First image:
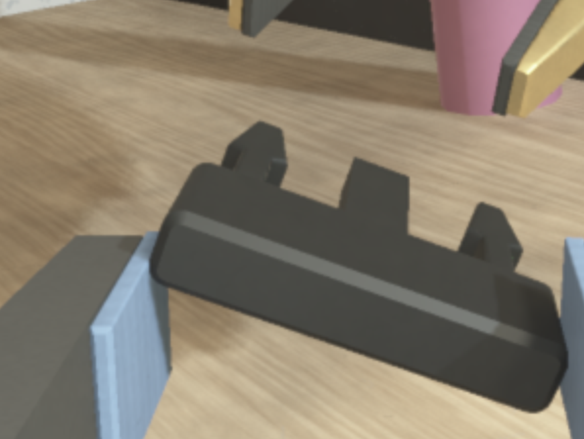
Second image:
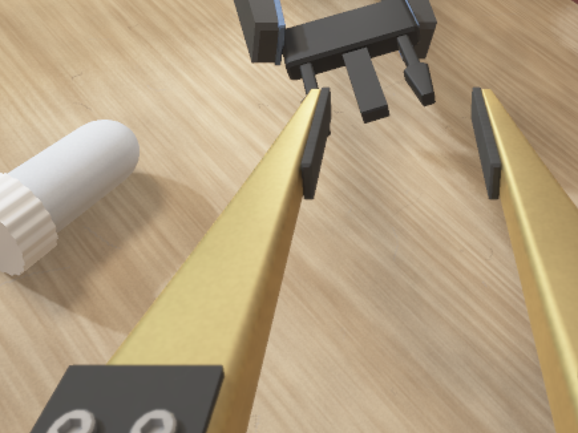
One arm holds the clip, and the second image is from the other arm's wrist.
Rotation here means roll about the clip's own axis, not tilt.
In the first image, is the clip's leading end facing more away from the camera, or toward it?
Away
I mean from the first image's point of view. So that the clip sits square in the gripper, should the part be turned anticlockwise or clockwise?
Anticlockwise
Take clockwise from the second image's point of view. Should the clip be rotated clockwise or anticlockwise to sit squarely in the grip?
Clockwise
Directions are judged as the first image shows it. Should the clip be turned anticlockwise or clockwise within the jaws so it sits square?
Anticlockwise
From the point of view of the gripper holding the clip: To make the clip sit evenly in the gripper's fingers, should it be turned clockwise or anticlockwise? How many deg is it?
Anticlockwise, 20 deg
